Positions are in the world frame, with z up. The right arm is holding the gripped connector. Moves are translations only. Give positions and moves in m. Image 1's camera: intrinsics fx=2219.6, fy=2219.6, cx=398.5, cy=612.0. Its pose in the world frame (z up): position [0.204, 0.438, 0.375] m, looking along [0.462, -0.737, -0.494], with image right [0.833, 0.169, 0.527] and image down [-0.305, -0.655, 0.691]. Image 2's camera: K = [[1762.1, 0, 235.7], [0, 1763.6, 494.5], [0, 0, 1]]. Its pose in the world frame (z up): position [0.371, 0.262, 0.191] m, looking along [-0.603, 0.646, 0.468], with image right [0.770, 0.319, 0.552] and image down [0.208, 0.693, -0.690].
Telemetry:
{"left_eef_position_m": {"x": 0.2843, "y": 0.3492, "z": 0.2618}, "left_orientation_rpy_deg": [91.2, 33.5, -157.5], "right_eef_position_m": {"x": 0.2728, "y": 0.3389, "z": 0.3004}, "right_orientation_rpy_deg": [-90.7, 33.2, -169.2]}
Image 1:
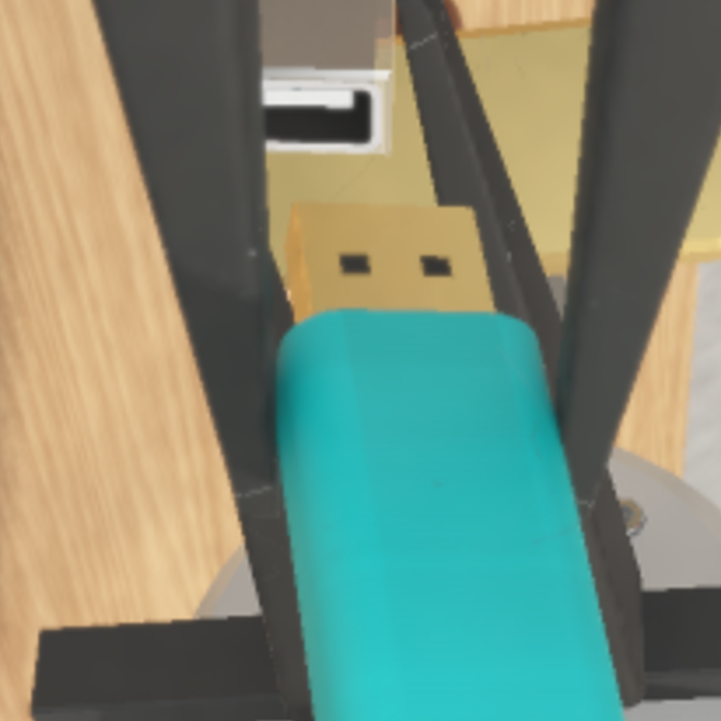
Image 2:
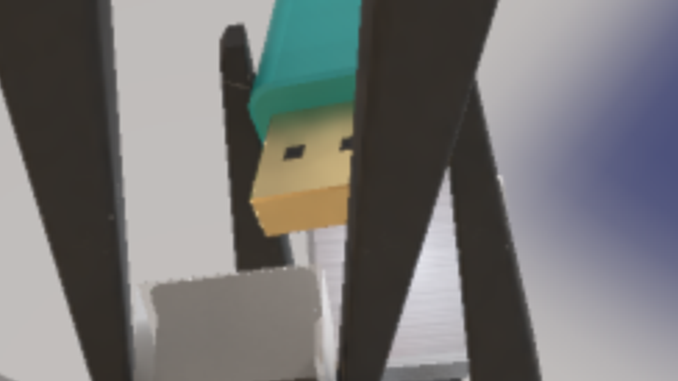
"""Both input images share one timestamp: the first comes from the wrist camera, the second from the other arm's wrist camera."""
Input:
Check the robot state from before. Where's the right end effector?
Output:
{"x": 0.2728, "y": 0.3389, "z": 0.3004}

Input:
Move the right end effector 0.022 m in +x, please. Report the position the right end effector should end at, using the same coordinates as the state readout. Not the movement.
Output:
{"x": 0.2948, "y": 0.3389, "z": 0.3004}

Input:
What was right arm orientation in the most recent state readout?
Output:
[-90.7, 33.2, -169.2]
